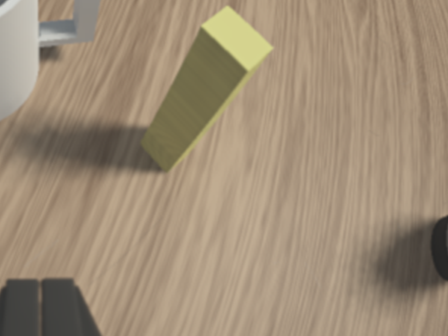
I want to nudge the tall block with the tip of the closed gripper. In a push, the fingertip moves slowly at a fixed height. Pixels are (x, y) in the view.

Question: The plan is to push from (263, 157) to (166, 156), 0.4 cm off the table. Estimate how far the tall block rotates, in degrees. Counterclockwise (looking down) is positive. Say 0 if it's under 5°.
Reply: -36
